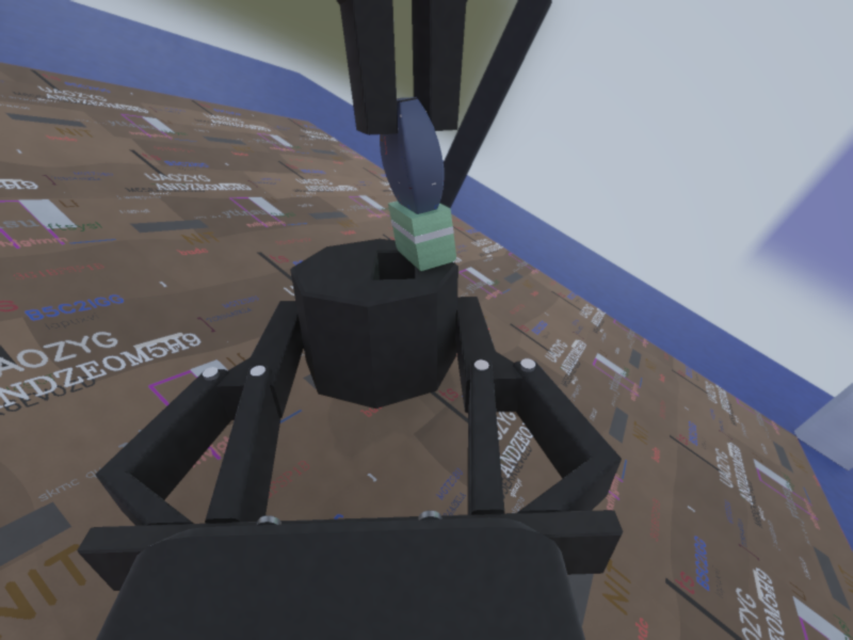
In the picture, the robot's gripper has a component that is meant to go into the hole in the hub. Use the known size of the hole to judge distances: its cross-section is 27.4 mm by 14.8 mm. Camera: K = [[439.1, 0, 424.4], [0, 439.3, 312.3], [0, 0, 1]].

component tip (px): (425, 255)
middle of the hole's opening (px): (395, 263)
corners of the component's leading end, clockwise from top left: (398, 250), (429, 242), (455, 260), (420, 271)
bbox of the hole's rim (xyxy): [372, 250, 415, 279]
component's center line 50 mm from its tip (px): (402, 112)
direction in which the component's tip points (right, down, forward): [0.15, 0.87, 0.48]
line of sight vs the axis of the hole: 68 degrees
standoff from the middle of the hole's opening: 2 mm
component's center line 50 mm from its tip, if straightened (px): (423, 110)
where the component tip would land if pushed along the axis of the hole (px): (425, 259)

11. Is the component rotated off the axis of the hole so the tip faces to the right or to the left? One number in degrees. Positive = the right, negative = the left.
8

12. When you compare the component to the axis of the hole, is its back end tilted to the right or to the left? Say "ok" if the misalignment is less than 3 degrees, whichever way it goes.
left

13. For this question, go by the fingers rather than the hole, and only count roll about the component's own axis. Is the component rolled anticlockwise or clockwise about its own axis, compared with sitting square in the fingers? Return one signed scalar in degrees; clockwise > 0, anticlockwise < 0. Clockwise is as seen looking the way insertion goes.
0

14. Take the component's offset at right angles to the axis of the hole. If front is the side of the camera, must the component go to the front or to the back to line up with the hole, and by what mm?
To the front, 3 mm.

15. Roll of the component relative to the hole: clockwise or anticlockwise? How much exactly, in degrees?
anticlockwise, 20 degrees

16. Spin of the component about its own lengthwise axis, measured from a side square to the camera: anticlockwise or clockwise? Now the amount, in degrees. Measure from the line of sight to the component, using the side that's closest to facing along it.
anticlockwise, 18 degrees
